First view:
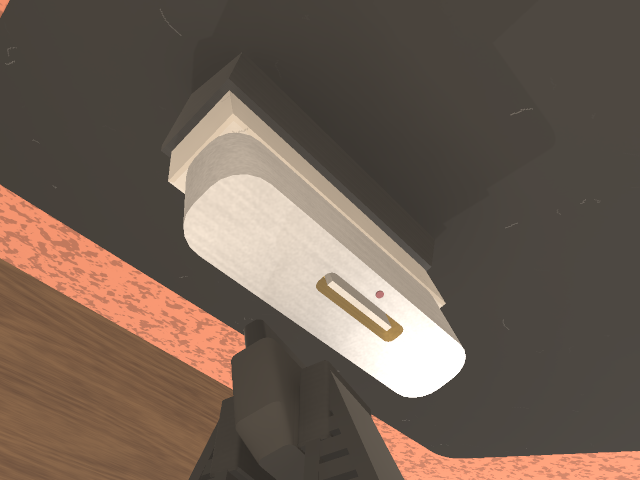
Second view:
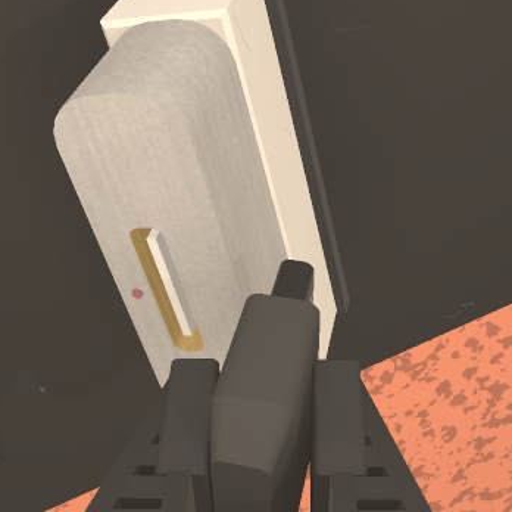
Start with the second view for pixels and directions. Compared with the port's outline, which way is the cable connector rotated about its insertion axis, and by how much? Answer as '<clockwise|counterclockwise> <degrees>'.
clockwise 12
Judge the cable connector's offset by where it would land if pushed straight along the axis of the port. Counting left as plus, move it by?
21.6 mm
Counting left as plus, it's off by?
-21.6 mm
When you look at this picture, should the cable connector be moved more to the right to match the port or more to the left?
left
